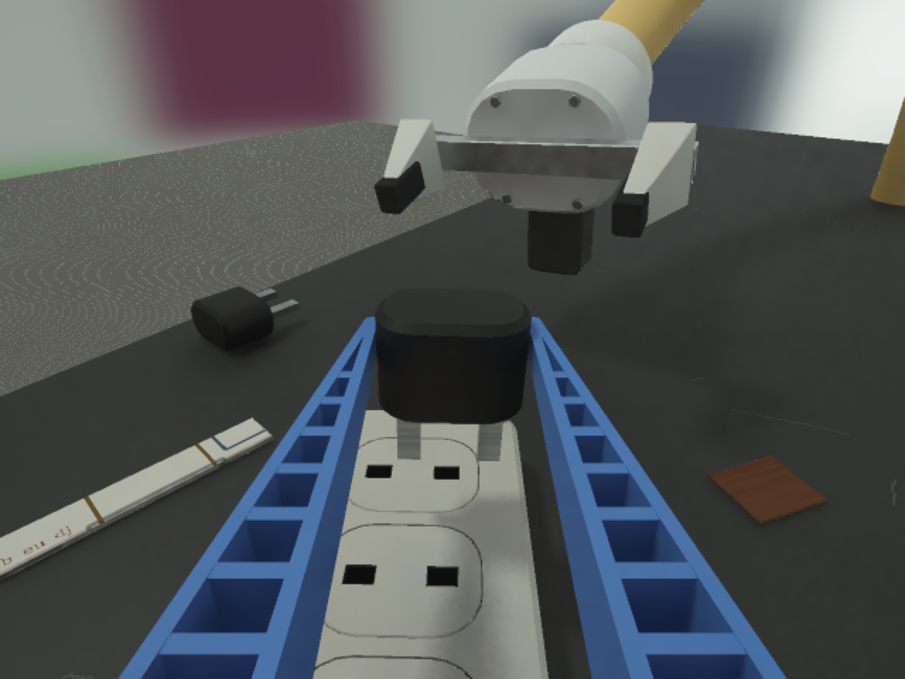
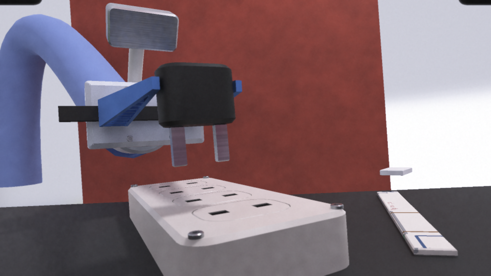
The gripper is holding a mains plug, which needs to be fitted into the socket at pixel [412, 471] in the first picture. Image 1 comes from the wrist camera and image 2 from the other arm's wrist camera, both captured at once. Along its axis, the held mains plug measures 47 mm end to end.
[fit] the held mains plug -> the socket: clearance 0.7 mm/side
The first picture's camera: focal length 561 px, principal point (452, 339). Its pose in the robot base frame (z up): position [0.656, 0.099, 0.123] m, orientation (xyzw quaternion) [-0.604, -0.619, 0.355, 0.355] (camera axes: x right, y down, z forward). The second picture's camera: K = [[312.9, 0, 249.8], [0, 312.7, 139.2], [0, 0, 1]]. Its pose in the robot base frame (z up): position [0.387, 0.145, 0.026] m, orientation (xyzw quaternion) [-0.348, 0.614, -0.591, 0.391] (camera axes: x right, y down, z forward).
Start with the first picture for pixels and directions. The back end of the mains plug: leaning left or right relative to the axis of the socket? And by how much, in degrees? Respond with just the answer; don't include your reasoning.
1° right
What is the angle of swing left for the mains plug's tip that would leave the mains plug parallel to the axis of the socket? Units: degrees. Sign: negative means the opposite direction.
-1
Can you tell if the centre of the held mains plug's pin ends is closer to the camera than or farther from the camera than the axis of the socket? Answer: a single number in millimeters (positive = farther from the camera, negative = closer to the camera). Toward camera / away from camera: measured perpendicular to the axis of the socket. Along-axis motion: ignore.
-17.2
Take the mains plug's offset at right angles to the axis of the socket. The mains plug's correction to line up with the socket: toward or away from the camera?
Away
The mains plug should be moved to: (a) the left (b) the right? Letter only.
a
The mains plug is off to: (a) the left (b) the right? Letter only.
b
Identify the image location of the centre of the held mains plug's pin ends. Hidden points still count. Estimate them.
(448, 456)
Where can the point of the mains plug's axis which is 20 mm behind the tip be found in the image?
(450, 398)
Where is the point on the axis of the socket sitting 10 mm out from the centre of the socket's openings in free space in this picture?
(412, 448)
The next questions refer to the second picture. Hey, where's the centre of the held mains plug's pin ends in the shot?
(202, 163)
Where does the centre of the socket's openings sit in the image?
(241, 208)
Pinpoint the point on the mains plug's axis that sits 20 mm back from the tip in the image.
(198, 123)
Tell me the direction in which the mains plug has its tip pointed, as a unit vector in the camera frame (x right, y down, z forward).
[0.08, 1.00, 0.00]
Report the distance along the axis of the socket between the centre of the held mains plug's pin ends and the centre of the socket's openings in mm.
21.4 mm
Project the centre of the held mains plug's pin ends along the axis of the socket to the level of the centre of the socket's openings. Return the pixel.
(204, 207)
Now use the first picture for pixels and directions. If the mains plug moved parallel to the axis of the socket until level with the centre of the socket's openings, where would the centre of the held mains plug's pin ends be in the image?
(448, 511)
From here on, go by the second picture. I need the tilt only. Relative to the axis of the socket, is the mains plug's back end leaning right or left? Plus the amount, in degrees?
1° left
